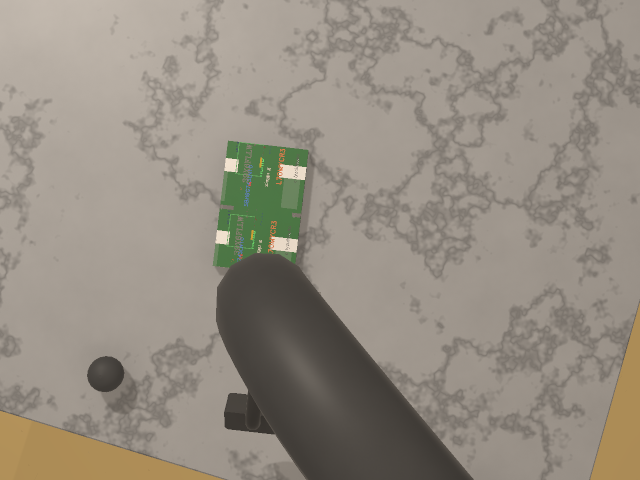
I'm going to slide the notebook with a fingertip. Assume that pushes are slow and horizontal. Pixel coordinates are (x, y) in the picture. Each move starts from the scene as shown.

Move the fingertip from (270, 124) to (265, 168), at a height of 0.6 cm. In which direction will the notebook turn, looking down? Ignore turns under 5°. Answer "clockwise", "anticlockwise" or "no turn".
no turn

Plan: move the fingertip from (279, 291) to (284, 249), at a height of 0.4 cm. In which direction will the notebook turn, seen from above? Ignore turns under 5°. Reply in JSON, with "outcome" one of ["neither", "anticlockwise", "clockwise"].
{"outcome": "anticlockwise"}

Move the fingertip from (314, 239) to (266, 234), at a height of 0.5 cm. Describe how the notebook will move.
It slides, and turns clockwise by about 20° (seen from above).

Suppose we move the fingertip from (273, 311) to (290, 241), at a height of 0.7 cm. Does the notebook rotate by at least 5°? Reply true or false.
true

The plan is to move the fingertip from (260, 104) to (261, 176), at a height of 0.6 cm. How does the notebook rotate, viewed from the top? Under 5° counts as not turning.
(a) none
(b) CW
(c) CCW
a

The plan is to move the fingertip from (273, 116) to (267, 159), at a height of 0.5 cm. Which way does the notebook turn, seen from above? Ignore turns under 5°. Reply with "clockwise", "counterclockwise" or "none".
none
